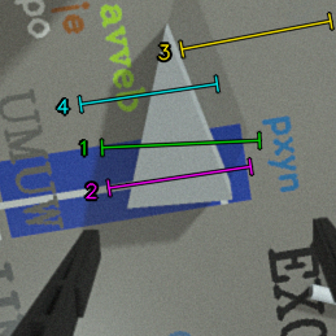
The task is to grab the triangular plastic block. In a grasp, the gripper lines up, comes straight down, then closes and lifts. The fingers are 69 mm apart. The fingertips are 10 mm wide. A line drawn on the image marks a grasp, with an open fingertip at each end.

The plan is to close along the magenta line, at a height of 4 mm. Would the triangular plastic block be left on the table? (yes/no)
no
